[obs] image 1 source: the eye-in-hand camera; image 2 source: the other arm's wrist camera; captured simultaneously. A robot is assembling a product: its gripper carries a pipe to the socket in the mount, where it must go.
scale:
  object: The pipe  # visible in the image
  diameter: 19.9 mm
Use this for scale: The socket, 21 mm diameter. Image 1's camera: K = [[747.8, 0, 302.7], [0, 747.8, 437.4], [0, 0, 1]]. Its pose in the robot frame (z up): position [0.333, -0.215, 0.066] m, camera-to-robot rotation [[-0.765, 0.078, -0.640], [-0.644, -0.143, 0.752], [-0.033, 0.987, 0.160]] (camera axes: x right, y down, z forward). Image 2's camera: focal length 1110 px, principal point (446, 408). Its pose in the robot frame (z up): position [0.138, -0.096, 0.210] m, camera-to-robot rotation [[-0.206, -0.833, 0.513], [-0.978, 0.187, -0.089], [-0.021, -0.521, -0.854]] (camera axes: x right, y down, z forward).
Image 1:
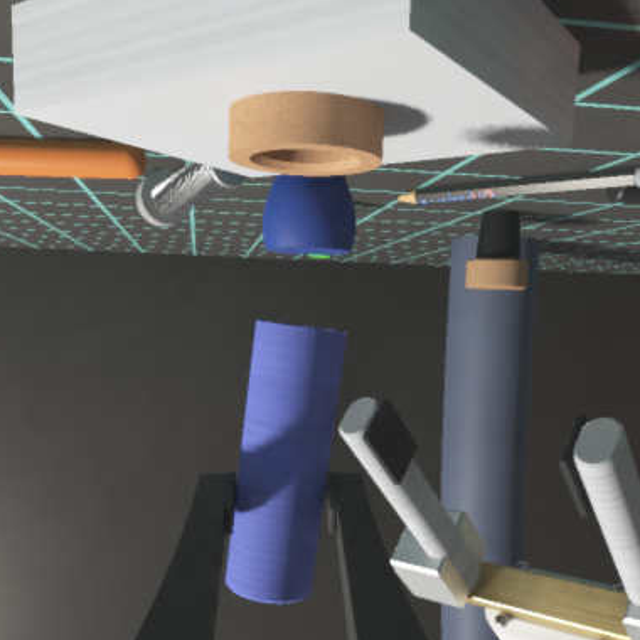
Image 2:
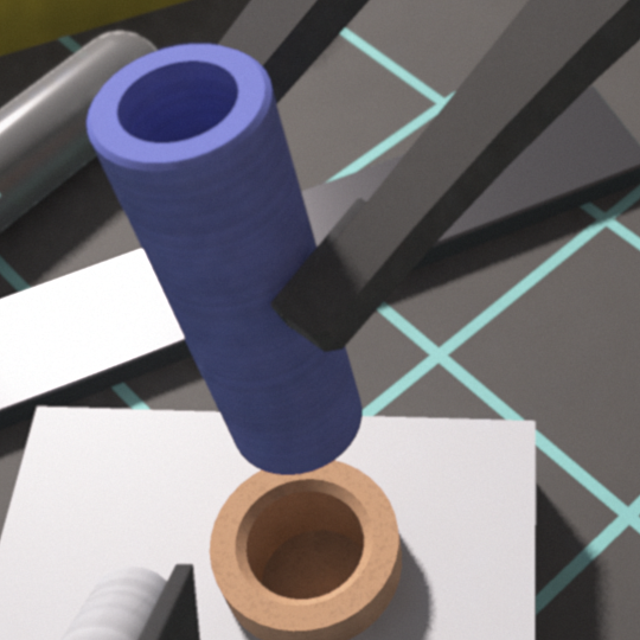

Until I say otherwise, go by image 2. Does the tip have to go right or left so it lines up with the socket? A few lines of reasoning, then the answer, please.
Tip at (297, 418), socket at (304, 540)
Gap along the axis ≈ 35.4 mm
Pushed straight in, it lands at (324, 521)
Its miss has a component of 24.7 px right
Scale that way ≈ 5.72 px/mm
Offset = 24.7 / 5.72 = 4.3 mm
Answer: left

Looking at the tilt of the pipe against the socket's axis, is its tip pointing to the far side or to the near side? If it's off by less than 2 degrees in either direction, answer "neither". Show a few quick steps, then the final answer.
Tip at (297, 418)
50 mm back along its center line: (204, 172)
If it were straight, that would be at (236, 189)
The difference has a component of 25.5 px to the far side
At about 6.53 px/mm, that's 25.5 / 6.53 = 3.9 mm
Its tail end leans asin(3.9 / 50) = 4° that way, so its tip points to the near side
Answer: near side

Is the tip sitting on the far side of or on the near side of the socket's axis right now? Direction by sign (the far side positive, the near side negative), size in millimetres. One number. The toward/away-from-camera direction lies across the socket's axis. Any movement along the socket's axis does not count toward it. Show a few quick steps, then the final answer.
Image 2: tip at (297, 418), socket at (304, 540)
Image 1: tip at (301, 326), socket at (305, 161)
Let g be the gap along the axis, d the offset away from image 2's camera, and s the offset to the right in image 2
s ≈ 4.3 mm
In image 2 it looks 17.6 mm out along the axis: 0.44 g + 0.9 d - 0.02 s = 17.6
In image 1 it looks 33.8 mm out along the axis: 0.98 g - 0.11 d - 0.16 s = 33.8
Solving: g = 35.5 mm, d = 2.3 mm
Answer: 2.3
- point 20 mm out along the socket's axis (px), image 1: (302, 255)
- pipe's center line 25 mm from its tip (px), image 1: (287, 438)
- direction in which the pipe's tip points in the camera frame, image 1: [0.13, -0.98, -0.16]
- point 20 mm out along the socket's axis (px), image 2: (287, 487)
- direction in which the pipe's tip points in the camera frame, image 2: [0.10, 0.57, 0.82]
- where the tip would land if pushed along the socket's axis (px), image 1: (307, 156)
